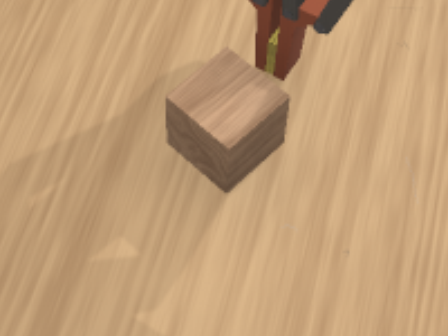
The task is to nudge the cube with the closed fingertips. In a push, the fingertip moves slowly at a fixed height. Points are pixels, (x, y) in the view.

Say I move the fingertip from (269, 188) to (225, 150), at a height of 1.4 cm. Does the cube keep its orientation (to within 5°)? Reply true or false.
false
